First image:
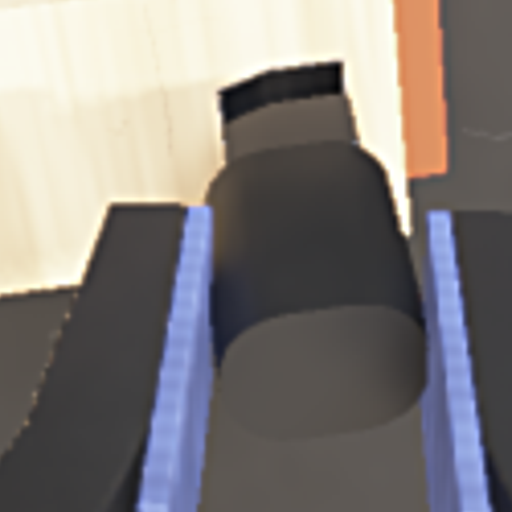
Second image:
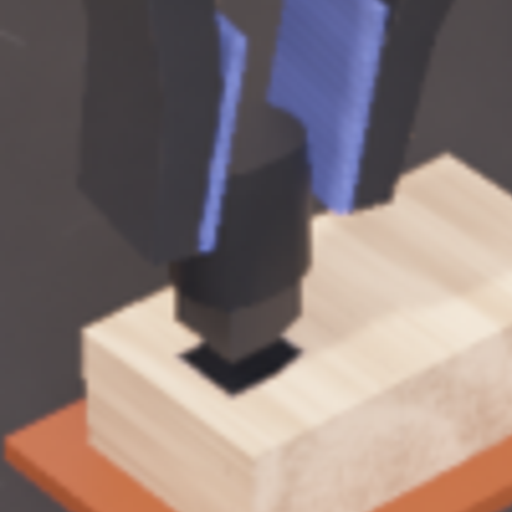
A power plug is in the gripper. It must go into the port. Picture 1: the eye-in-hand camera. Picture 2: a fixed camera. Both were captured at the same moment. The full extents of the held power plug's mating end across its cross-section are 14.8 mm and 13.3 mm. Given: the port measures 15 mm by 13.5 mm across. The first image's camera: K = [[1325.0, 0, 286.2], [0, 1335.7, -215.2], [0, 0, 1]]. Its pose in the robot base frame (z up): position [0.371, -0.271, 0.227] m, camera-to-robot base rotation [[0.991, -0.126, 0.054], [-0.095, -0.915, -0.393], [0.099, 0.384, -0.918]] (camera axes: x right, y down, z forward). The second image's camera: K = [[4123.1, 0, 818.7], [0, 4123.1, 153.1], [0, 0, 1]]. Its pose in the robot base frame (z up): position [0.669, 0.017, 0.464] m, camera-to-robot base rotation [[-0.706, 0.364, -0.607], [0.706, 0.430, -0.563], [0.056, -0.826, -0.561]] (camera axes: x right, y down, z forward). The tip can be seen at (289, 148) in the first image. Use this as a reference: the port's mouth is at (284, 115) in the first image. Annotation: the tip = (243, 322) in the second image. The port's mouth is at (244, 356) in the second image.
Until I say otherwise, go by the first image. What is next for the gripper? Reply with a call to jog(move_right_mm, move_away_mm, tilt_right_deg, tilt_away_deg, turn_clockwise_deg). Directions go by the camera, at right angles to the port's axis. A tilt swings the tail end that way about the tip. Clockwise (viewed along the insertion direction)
jog(0.0, 0.0, 0, 0, 0)
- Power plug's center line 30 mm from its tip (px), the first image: (322, 353)
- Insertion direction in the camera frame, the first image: [-0.10, -0.38, 0.92]
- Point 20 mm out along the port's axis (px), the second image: (240, 245)
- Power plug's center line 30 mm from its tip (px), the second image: (238, 152)
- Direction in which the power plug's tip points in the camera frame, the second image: [-0.05, 0.83, 0.56]
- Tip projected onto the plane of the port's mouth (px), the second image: (244, 356)
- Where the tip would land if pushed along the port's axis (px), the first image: (284, 115)

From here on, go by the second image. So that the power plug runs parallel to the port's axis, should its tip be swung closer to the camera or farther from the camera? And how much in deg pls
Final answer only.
0.0 degrees

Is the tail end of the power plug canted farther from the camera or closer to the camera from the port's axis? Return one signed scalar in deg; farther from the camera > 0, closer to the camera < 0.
0.0
